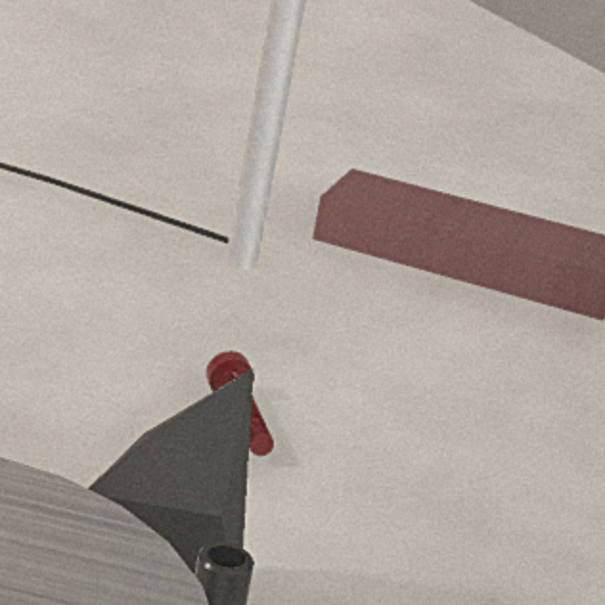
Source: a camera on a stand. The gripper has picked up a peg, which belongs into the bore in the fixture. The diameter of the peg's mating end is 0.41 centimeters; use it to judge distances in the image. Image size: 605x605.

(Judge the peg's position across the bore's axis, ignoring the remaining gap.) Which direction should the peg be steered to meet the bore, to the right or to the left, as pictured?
It should be steered to the right.
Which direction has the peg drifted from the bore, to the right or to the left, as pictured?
It has drifted to the left.
